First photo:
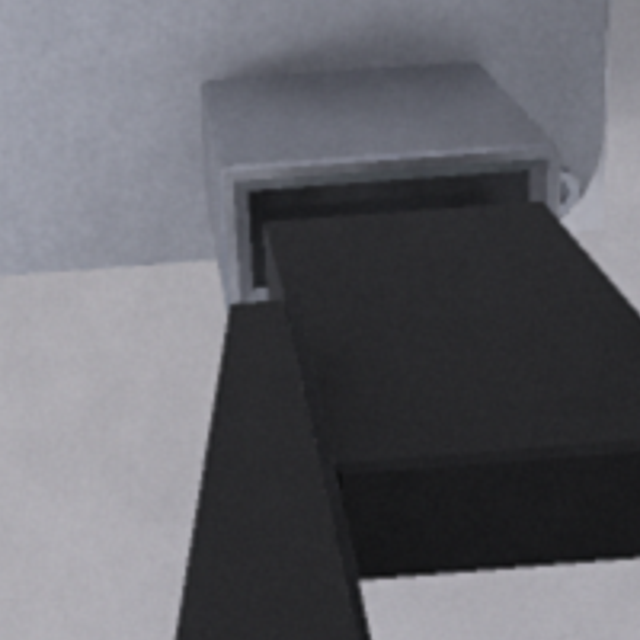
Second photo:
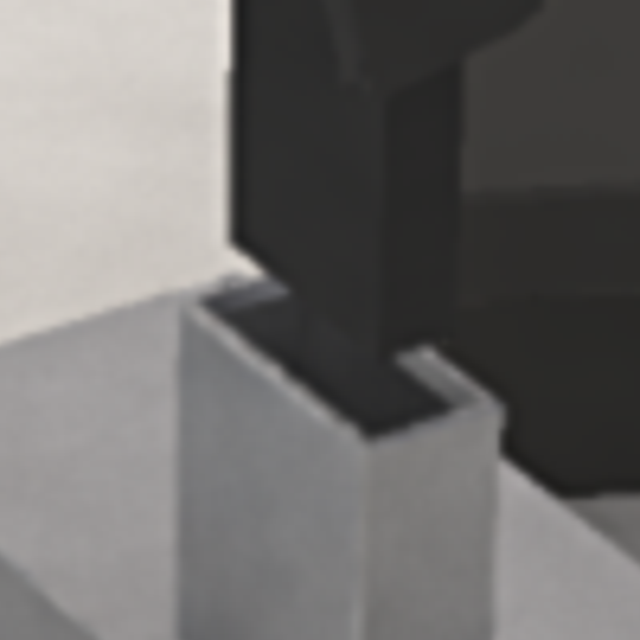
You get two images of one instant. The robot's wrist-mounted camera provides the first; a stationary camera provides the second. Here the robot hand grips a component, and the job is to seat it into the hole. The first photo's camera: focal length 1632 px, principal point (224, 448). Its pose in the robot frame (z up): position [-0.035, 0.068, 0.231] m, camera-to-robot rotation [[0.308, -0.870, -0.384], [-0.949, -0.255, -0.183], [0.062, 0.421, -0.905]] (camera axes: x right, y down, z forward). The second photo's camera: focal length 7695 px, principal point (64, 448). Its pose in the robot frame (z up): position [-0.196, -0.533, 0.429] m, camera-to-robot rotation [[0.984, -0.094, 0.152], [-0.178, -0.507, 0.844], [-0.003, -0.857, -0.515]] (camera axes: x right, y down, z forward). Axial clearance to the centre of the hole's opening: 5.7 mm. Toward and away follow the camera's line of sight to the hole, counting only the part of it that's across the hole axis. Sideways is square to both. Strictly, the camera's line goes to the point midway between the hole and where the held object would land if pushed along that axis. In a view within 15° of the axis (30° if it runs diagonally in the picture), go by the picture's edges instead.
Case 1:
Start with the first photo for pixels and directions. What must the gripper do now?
It's lined up and straight, so guide it straight in.
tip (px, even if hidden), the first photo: (403, 254)
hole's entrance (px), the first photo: (392, 234)
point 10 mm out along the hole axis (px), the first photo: (410, 270)
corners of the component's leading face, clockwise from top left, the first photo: (269, 225), (535, 206), (534, 282), (273, 302)
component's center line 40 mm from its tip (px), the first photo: (502, 443)
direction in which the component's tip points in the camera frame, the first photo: [-0.06, -0.41, 0.91]
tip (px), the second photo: (339, 294)
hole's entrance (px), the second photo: (337, 350)
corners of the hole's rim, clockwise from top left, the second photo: (214, 302), (302, 275), (464, 399), (374, 428)
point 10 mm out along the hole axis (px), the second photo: (339, 250)
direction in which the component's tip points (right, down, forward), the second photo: [0.00, 0.86, 0.51]
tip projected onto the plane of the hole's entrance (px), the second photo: (338, 351)
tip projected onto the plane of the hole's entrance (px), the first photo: (393, 234)
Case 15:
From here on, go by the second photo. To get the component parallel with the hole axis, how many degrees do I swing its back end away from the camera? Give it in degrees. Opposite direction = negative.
0
